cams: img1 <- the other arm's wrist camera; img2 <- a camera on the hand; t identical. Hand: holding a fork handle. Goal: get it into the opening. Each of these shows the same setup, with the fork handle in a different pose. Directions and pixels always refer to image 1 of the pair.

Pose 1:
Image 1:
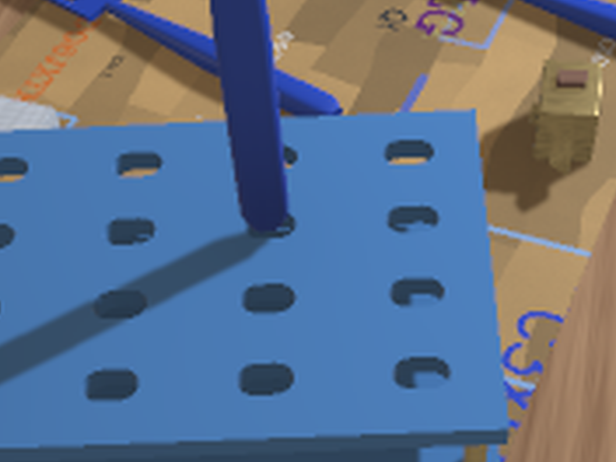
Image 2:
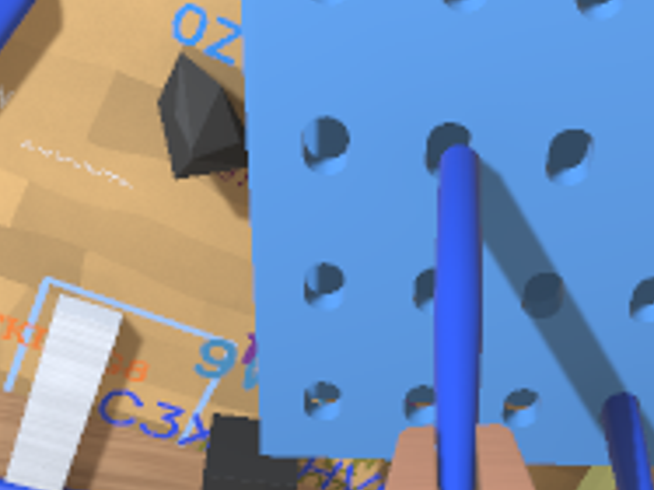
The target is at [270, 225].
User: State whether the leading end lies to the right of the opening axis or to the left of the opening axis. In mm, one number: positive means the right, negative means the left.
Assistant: -1
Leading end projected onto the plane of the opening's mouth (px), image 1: [267, 231]
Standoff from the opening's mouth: 2 mm

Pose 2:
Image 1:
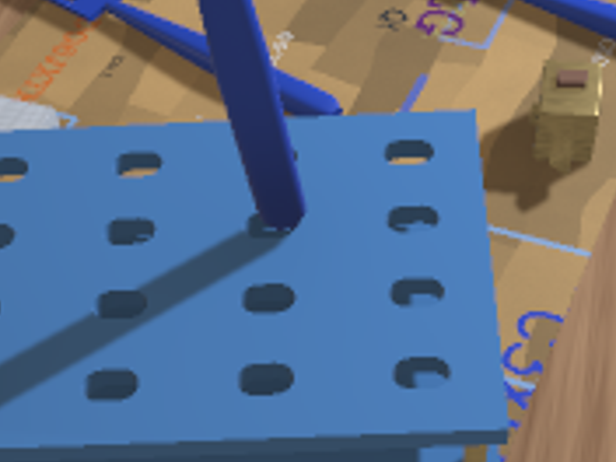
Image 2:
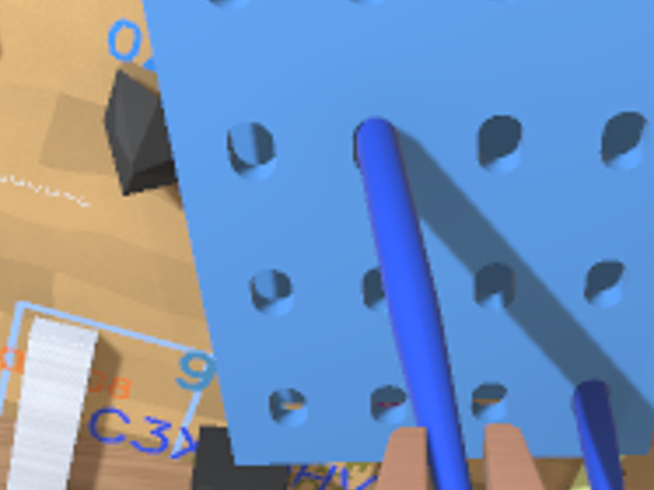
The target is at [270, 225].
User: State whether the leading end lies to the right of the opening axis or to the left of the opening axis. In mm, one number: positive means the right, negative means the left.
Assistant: 4
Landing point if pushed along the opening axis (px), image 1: [285, 224]
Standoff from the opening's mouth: 1 mm

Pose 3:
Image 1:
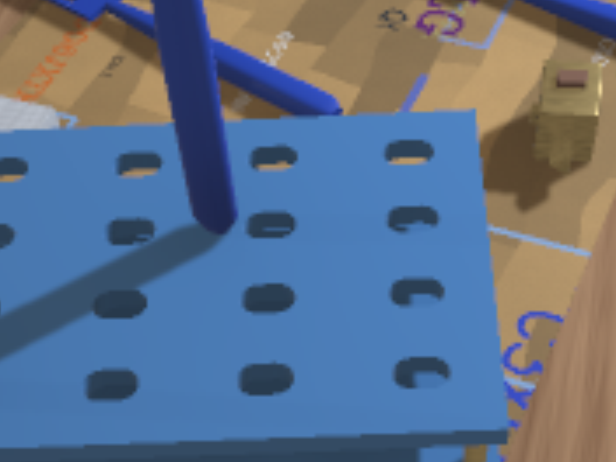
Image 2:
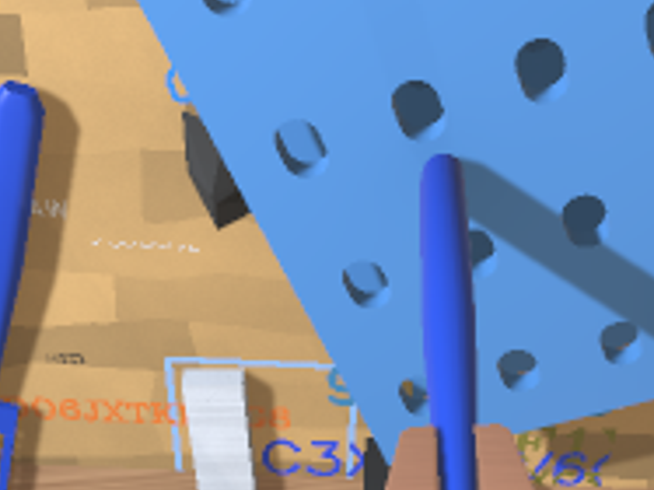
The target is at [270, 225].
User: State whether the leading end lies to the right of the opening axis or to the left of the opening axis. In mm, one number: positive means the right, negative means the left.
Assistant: -12
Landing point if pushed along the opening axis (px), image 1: [217, 227]
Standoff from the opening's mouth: 0 mm

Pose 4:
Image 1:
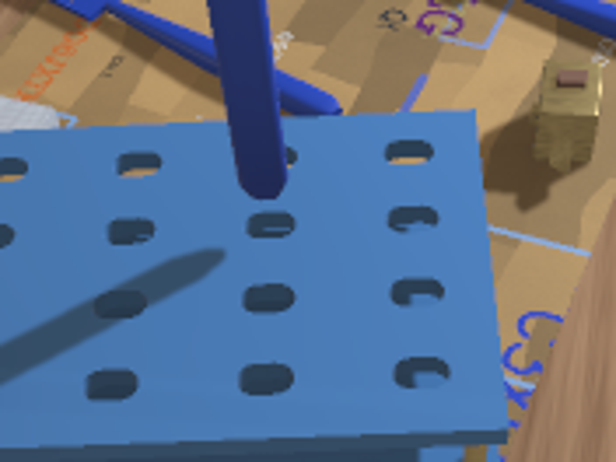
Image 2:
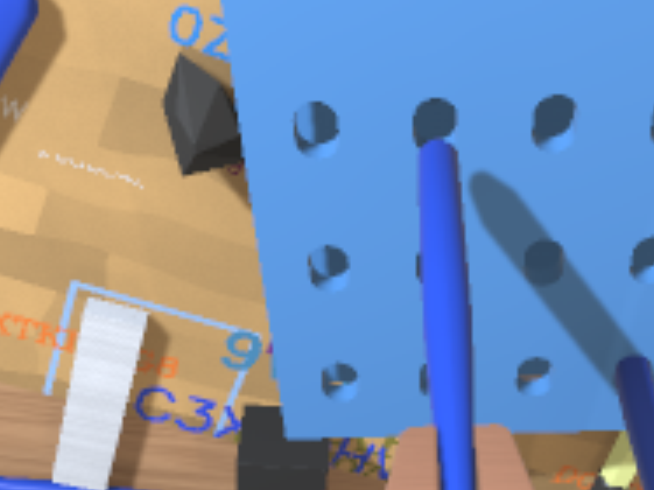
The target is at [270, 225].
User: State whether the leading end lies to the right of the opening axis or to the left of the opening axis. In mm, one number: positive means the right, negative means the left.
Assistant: 0
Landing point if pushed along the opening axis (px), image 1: [270, 225]
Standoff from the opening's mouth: 9 mm

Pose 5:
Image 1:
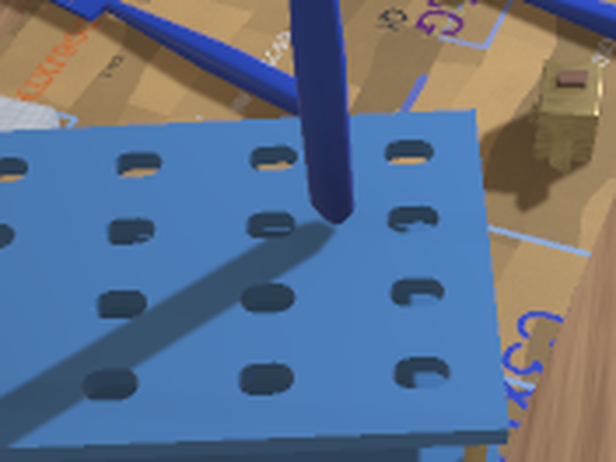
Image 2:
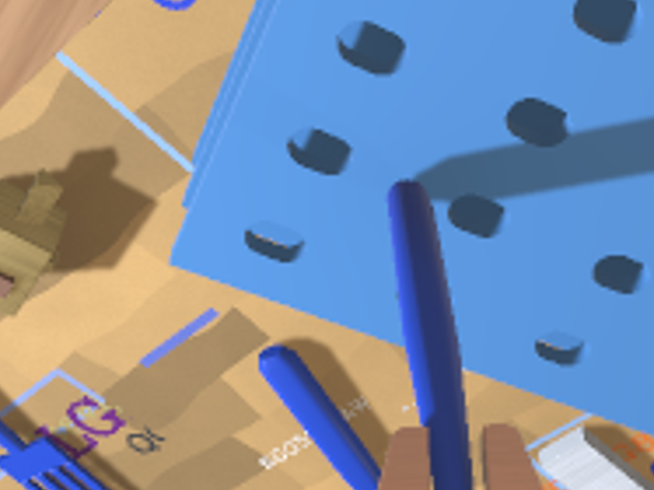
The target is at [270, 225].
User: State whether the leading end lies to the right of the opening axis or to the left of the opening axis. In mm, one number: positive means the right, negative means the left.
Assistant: 14
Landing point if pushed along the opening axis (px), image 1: [333, 221]
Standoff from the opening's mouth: 2 mm

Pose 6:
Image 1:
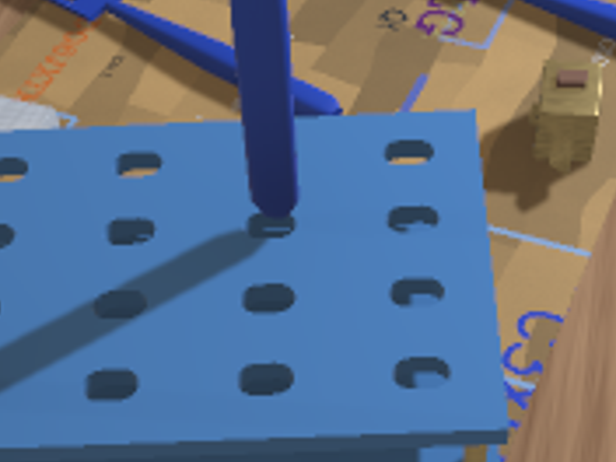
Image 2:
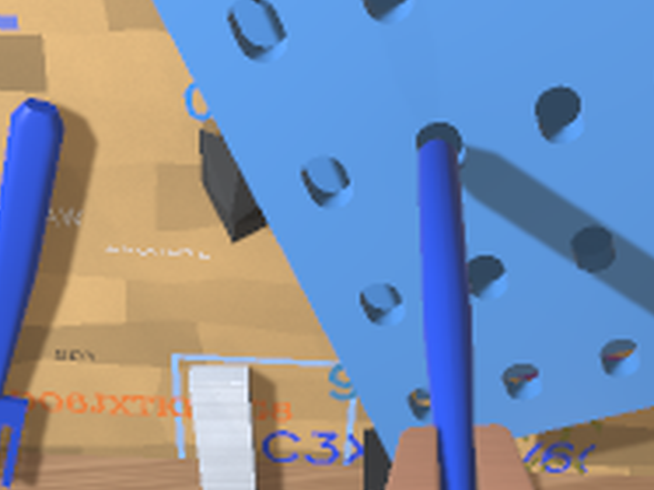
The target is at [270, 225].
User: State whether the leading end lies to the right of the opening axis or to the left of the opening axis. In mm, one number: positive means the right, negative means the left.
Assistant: 2
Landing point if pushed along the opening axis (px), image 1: [277, 223]
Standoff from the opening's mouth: 3 mm
